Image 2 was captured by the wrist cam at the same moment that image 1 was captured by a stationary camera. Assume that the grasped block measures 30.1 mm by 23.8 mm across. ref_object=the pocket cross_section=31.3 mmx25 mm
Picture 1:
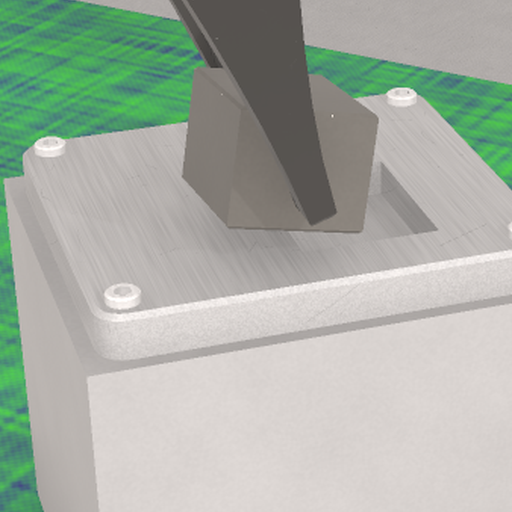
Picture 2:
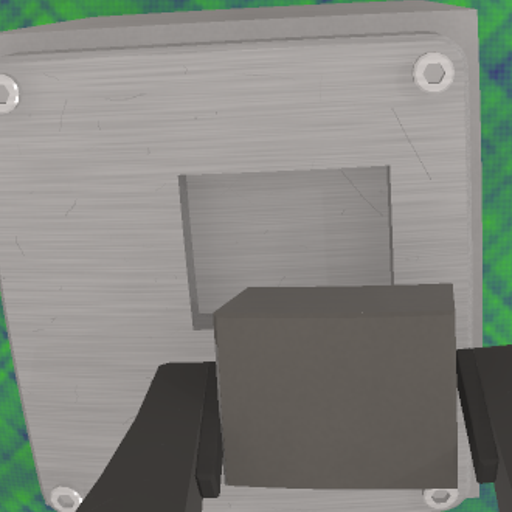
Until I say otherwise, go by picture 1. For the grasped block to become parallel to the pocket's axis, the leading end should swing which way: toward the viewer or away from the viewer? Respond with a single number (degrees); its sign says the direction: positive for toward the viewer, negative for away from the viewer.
-11
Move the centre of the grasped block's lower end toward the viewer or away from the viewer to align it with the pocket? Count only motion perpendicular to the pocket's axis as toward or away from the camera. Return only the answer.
away
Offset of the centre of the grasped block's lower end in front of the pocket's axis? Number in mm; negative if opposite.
+13
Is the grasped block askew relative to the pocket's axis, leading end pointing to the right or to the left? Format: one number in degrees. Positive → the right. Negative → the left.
-9
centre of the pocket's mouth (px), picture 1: (343, 204)
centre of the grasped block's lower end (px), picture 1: (269, 206)
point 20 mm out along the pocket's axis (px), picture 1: (341, 101)
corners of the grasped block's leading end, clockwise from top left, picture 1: (185, 180), (306, 186), (358, 233), (228, 228)
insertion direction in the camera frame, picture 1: [0.02, 0.88, 0.48]
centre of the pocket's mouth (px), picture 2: (288, 251)
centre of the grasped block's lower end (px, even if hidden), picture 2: (352, 363)
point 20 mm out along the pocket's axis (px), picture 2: (282, 301)
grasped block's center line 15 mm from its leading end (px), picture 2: (340, 392)
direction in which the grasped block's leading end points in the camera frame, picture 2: [0.11, 0.10, 0.99]
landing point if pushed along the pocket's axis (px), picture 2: (350, 345)
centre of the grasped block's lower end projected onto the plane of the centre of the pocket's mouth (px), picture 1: (270, 238)
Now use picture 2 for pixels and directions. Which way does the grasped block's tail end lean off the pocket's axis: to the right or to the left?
left
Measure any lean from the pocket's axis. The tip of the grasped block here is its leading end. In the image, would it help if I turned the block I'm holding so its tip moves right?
No
